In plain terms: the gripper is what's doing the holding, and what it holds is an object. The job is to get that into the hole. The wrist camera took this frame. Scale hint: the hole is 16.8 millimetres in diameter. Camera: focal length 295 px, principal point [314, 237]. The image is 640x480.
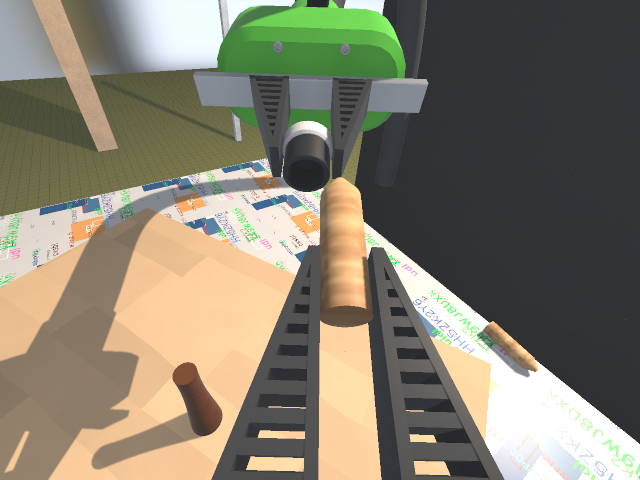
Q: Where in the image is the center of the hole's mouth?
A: [306, 175]
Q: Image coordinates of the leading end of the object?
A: [339, 181]
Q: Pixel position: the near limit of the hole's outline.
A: [305, 159]
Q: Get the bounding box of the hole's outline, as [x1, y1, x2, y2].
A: [286, 159, 325, 189]
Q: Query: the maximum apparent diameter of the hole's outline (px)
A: 39 px
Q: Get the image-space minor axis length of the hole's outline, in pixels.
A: 30 px
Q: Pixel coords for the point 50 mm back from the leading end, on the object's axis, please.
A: [344, 287]
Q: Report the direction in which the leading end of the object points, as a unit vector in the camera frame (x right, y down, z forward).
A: [0.02, -0.79, 0.61]
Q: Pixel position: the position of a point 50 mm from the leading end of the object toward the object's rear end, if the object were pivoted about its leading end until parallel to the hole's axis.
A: [344, 287]
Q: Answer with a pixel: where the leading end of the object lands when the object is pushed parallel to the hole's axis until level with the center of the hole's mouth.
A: [339, 176]
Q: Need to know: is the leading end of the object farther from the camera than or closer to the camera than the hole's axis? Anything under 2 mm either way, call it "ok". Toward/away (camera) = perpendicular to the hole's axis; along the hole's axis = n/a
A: ok
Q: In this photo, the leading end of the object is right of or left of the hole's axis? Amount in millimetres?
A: Right, 14 mm
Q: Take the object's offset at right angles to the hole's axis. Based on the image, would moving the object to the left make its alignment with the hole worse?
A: No
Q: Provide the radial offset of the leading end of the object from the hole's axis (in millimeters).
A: 14 mm
